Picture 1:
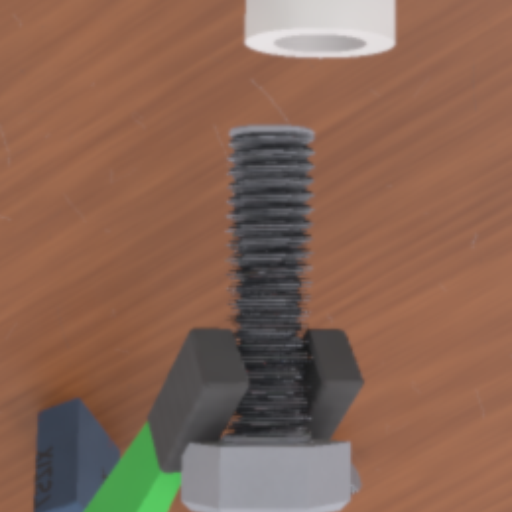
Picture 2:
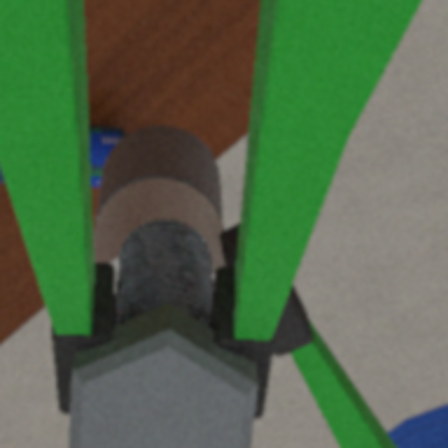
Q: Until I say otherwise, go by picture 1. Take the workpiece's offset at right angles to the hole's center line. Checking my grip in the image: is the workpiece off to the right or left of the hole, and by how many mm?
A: Left, 6.3 mm
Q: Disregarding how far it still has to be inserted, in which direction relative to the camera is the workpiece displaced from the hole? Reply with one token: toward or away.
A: away
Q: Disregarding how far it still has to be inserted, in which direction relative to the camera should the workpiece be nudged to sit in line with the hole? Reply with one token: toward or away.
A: toward
